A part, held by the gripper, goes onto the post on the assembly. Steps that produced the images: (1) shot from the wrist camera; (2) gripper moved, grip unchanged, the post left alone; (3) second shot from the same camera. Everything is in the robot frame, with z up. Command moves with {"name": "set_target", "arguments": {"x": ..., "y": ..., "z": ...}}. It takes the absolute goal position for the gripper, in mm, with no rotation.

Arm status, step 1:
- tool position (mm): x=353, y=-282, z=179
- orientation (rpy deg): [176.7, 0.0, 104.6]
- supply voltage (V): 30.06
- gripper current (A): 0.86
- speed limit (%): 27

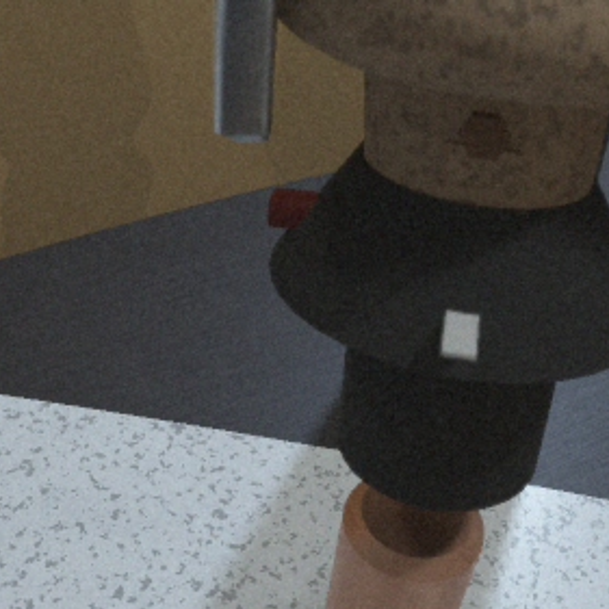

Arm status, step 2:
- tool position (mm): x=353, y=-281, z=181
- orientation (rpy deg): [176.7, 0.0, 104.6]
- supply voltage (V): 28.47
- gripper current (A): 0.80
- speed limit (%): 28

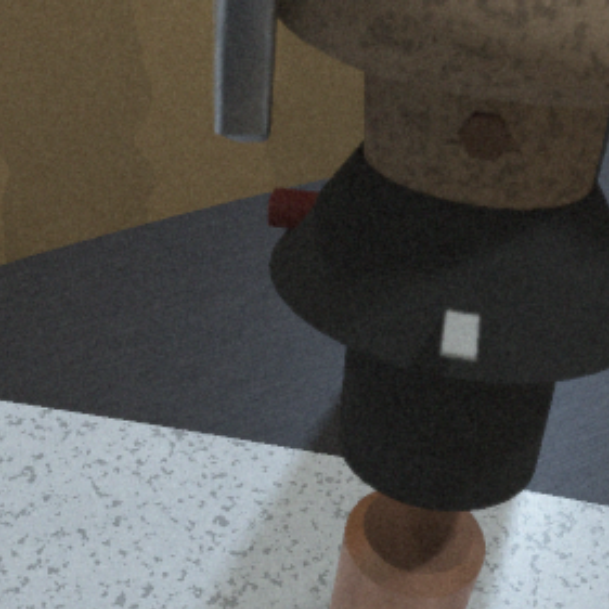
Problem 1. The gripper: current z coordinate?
181 mm
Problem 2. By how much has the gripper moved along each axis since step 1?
x=0, y=1, z=2
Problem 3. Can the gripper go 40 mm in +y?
{"name": "set_target", "arguments": {"x": 353, "y": -241, "z": 181}}
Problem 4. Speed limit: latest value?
28%
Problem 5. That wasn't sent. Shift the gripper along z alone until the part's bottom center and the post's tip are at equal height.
{"name": "set_target", "arguments": {"x": 353, "y": -281, "z": 169}}
